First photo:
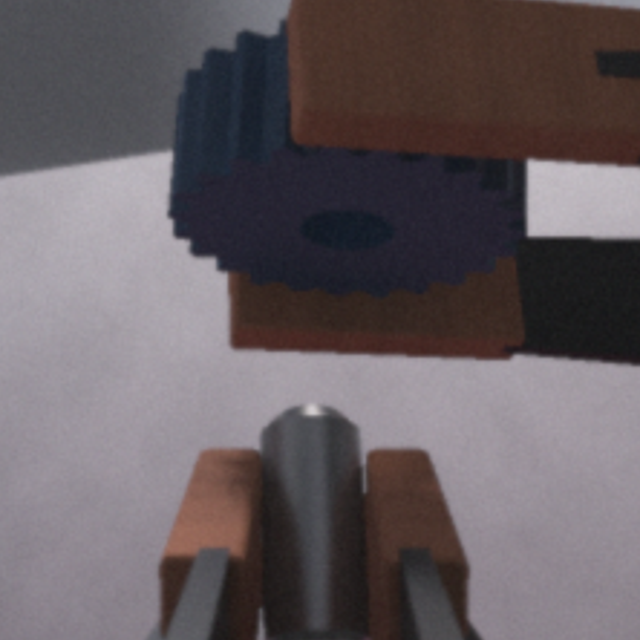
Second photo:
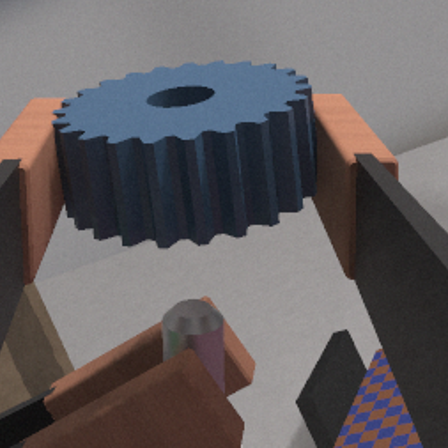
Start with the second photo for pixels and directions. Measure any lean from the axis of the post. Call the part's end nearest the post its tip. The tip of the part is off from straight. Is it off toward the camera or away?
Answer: away

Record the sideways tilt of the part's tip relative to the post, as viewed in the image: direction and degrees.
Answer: Right, 6°

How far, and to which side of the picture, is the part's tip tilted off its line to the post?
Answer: 6° to the right

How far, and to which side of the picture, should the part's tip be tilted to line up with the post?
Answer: 6° to the left

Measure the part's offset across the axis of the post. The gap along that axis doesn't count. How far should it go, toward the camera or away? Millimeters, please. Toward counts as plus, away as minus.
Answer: -5.4 mm

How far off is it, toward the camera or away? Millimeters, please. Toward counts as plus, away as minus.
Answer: +5.4 mm

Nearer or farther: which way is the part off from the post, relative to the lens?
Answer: Nearer
